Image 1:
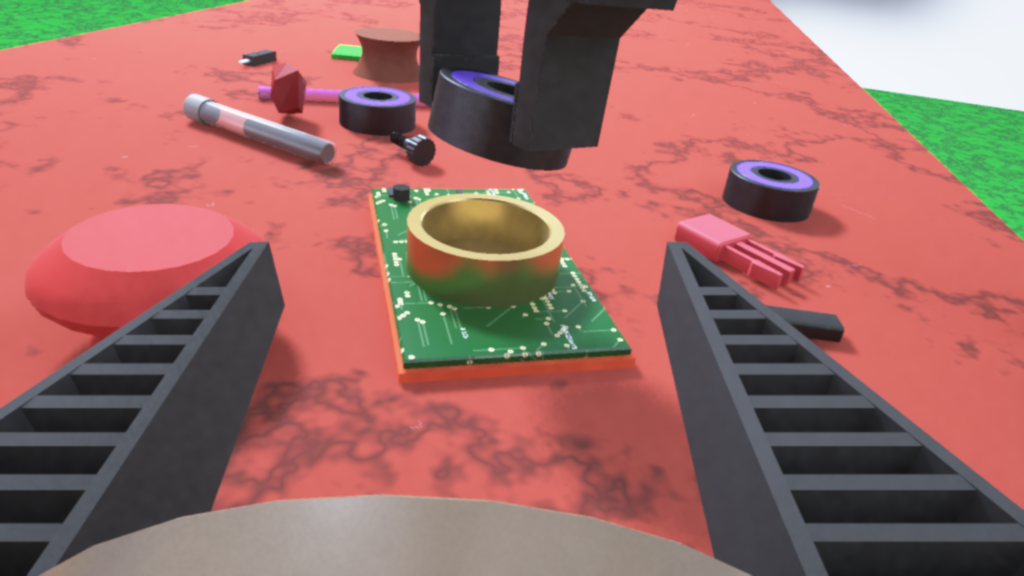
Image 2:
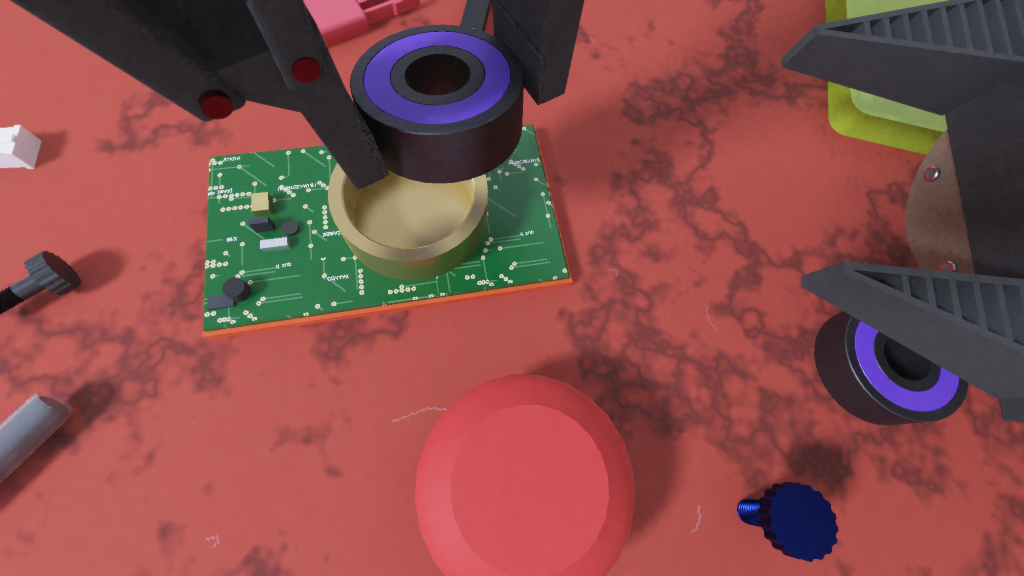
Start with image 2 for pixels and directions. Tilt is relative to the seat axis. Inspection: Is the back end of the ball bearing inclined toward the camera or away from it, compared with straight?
The back end is inclined 11° away from the camera.
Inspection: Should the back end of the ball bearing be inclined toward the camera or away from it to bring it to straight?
The back end should be inclined 11° toward the camera.
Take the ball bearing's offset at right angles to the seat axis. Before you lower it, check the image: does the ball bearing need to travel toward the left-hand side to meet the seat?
Yes
